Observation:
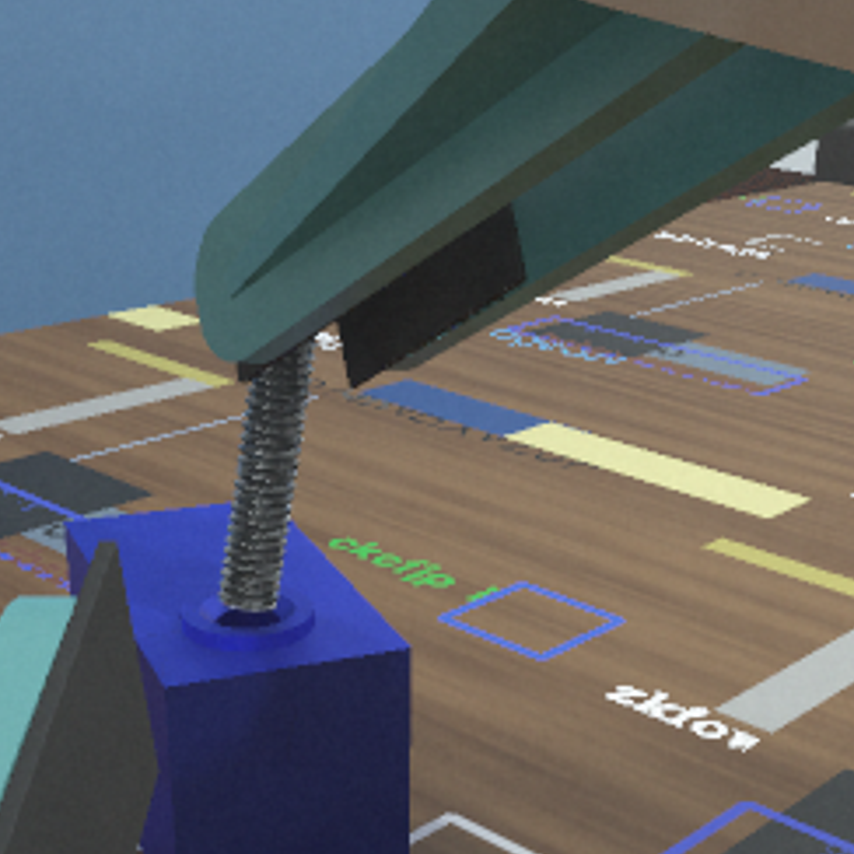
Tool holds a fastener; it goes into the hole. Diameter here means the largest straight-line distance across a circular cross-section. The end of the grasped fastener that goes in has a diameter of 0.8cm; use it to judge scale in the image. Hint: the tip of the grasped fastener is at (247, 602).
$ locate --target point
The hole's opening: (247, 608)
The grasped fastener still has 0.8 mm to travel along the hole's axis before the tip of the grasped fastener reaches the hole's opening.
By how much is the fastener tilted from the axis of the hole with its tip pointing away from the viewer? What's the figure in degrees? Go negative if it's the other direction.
-4
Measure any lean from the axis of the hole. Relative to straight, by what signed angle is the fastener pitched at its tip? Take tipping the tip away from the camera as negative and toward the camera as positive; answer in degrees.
+4°
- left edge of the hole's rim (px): (214, 609)
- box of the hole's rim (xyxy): [214, 595, 280, 622]
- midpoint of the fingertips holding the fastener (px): (285, 318)
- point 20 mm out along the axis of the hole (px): (242, 463)
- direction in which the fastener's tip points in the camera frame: [-0.20, 0.91, 0.36]
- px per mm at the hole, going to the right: 7.7
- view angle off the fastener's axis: 70°
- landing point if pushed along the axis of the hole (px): (247, 608)
